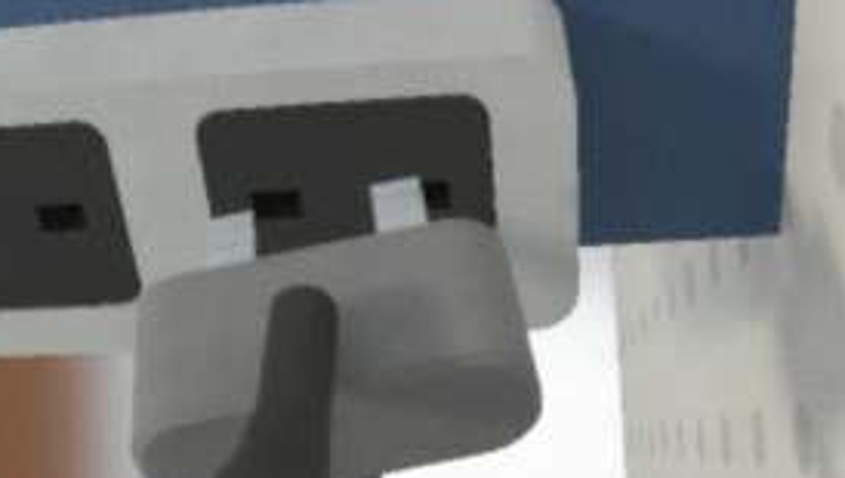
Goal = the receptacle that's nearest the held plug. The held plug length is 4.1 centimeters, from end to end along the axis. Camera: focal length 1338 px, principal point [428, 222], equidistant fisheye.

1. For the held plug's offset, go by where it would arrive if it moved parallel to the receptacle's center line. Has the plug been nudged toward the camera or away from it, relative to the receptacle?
Toward it
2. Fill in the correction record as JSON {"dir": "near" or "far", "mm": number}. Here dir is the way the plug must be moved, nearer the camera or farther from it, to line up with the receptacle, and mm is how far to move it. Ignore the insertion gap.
{"dir": "far", "mm": 10.5}
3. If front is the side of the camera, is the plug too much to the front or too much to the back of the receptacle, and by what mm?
Too much to the front, 10.5 mm.
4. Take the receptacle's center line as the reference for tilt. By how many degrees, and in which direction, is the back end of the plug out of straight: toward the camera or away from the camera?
4°, away from the camera
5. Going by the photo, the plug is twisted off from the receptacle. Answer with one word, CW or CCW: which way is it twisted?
CCW
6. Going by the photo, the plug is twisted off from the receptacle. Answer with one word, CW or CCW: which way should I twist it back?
CW
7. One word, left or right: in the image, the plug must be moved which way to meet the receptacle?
right
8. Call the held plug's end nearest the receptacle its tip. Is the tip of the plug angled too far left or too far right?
Too far left
